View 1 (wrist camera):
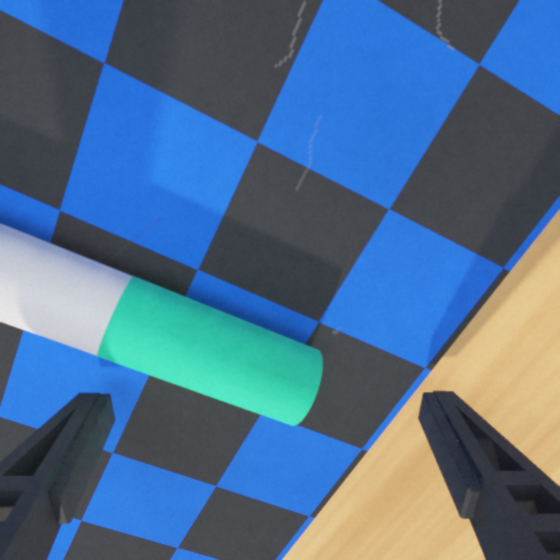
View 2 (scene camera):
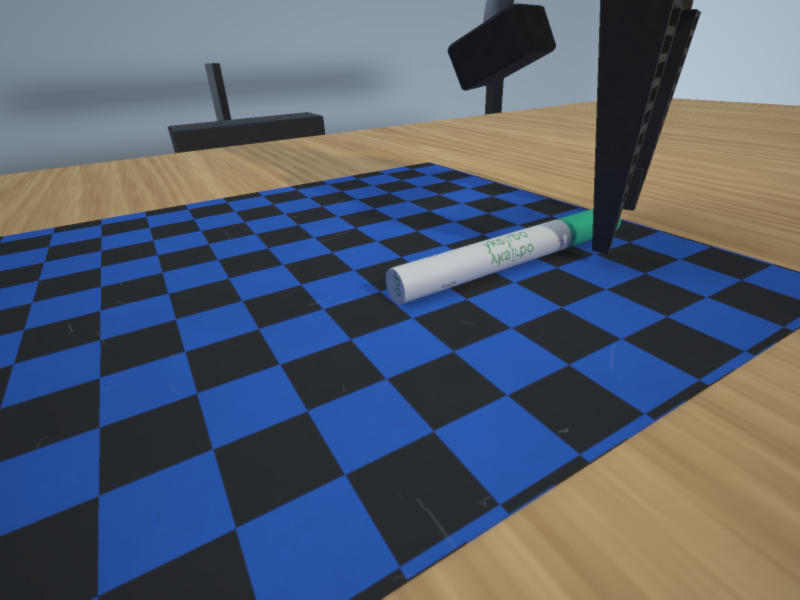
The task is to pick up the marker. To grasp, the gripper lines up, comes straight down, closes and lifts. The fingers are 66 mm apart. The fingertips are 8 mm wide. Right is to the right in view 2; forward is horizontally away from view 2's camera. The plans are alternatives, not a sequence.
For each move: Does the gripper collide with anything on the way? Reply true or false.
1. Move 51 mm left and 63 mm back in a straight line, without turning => true
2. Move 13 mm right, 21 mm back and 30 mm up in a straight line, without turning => false
